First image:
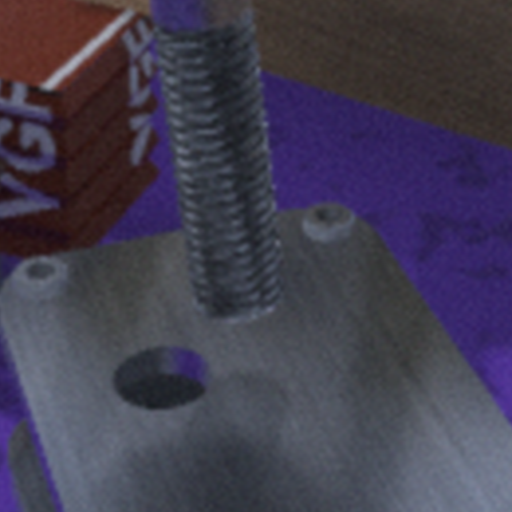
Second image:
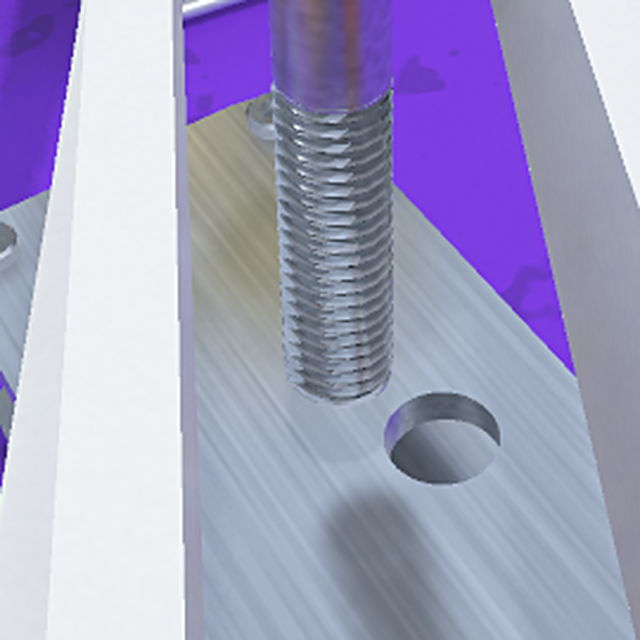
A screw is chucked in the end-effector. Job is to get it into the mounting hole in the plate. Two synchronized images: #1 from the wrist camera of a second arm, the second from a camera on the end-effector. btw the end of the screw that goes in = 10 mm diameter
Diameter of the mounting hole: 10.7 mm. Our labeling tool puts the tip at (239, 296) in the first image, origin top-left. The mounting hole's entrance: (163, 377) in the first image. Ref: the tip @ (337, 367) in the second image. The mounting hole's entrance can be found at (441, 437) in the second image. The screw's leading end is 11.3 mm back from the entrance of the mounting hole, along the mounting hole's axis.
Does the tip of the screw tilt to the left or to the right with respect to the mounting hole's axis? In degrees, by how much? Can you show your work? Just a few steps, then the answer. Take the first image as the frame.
Tip at (239, 296)
30 mm back along its center line: (207, 49)
If it were straight, that would be at (242, 50)
The difference has a component of 35.5 px to the left
At about 10.3 px/mm, that's 35.5 / 10.3 = 3.4 mm
Its top leans asin(3.4 / 30) = 7° that way, so its tip points to the right
So: Right, 7°
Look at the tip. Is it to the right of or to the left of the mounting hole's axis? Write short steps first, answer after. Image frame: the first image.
Tip at (239, 296), mounting hole at (163, 377)
Gap along the axis ≈ 11.3 mm
Pushed straight in, it lands at (238, 379)
Its miss has a component of 75.5 px to the right
Scale that way ≈ 9.29 px/mm
Offset = 75.5 / 9.29 = 8.1 mm
So: Right
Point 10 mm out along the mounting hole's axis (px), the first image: (162, 303)
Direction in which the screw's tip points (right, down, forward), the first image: [0.02, 0.89, 0.45]
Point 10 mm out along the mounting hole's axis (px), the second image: (429, 363)
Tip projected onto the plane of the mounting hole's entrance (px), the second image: (353, 450)
